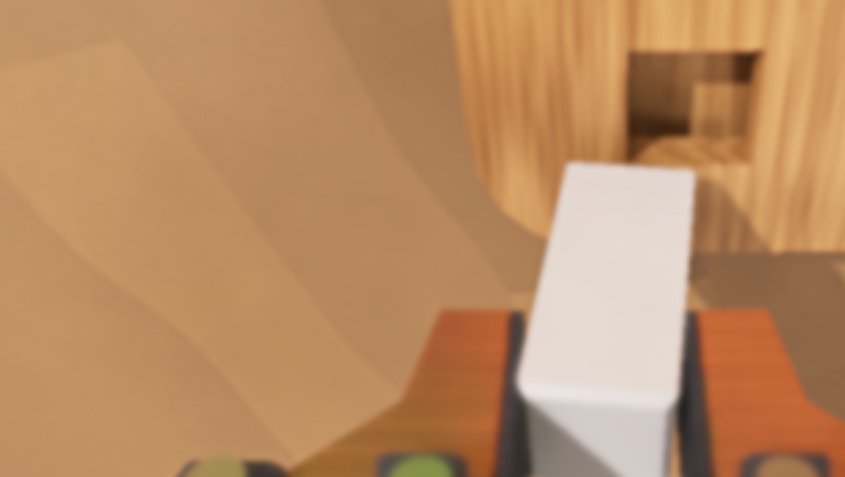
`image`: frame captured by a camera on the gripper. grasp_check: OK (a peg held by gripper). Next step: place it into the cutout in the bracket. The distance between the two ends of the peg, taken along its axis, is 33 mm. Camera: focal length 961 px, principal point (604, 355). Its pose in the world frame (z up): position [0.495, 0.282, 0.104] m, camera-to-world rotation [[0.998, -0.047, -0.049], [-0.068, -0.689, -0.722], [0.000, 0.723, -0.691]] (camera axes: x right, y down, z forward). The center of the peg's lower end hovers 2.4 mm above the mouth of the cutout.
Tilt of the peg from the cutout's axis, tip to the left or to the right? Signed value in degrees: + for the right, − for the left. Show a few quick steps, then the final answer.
Tip at (630, 212)
30 mm back along its center line: (599, 419)
If it were straight, that would be at (636, 418)
The difference has a component of 36.9 px to the left
At about 11.0 px/mm, that's 36.9 / 11.0 = 3.4 mm
Its tail end leans asin(3.4 / 30) = 7° that way, so its tip points to the right
So: 7

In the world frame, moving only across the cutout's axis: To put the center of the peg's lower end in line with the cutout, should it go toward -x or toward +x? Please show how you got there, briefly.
Move to the right ≈ 7.4 mm, along [1.00, 0.03, 0.00]
Move away from the viewer ≈ -10.9 mm, along [0.03, -1.00, 0.00]
x: 7.4 × 1.0 + -10.9 × 0.03 = 7.1 mm
So: +x

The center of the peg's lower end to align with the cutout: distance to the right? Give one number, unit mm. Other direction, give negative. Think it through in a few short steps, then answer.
Tip at (630, 212), cutout at (691, 110)
Gap along the axis ≈ 2.4 mm
Pushed straight in, it lands at (630, 199)
Its miss has a component of 67.6 px to the left
Scale that way ≈ 9.16 px/mm
Offset = 67.6 / 9.16 = 7.4 mm
So: 7.4

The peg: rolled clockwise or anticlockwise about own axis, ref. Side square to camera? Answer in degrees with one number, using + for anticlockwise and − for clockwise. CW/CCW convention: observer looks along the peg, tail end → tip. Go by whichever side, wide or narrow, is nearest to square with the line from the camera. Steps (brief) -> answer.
Across its tip, its midline runs from (577, 209) to (683, 216)
Square to the camera, that would run from (578, 205) to (682, 220)
So it's rolled about 6° anticlockwise
So: 6

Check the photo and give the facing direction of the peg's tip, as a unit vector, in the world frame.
[0.11, 0.00, -0.99]

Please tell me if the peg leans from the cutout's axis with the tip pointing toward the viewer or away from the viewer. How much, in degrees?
0°

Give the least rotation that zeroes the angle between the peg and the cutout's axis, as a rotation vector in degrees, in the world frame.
[0, 6, 0]

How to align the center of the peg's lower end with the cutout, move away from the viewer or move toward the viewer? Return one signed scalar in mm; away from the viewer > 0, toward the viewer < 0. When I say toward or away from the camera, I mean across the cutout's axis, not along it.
-10.9

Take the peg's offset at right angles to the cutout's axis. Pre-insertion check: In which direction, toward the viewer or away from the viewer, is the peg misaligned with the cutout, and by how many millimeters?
Away from the viewer, 10.9 mm
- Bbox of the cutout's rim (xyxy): [625, 49, 765, 166]
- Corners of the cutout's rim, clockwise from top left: (626, 50), (765, 49), (751, 165), (625, 166)
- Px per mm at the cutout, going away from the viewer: 8.3
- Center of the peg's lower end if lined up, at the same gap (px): (693, 123)
